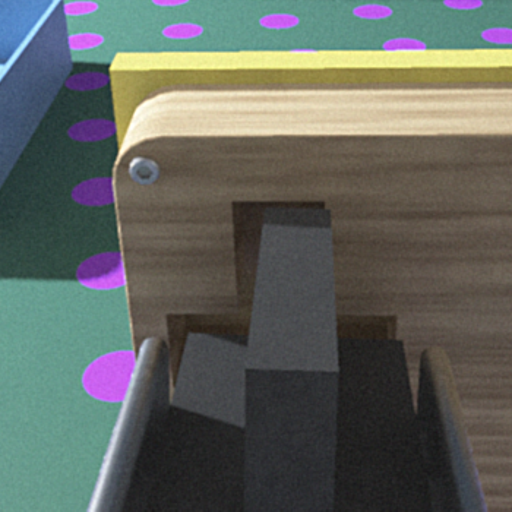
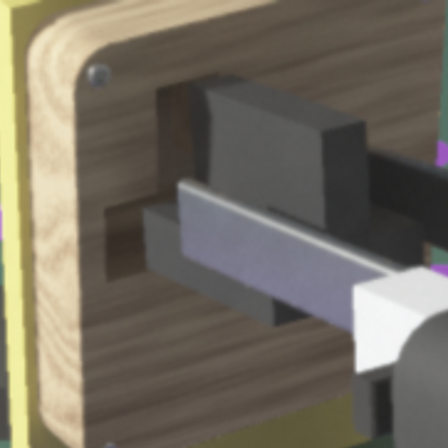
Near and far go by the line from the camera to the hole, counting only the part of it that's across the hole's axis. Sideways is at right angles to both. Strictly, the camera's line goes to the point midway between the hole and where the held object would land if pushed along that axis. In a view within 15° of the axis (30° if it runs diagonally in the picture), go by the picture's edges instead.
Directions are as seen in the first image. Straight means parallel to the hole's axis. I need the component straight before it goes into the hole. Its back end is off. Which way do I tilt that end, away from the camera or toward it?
Away from the camera.

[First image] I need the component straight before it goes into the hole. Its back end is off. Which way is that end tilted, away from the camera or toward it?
Toward the camera.

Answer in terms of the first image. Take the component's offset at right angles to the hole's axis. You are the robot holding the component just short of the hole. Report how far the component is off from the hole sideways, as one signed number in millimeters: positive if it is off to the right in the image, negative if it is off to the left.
+2.5 mm

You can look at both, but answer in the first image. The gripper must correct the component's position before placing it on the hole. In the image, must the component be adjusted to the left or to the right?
To the left

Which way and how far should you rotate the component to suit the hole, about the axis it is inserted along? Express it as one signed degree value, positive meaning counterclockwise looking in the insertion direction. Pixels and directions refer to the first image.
+2°

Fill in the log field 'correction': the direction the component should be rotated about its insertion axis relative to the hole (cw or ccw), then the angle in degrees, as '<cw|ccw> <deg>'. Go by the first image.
ccw 2

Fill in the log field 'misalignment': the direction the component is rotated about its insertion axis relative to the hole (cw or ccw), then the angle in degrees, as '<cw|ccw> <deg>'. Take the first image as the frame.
cw 2

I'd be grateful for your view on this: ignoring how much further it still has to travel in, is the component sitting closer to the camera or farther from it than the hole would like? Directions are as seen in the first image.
closer
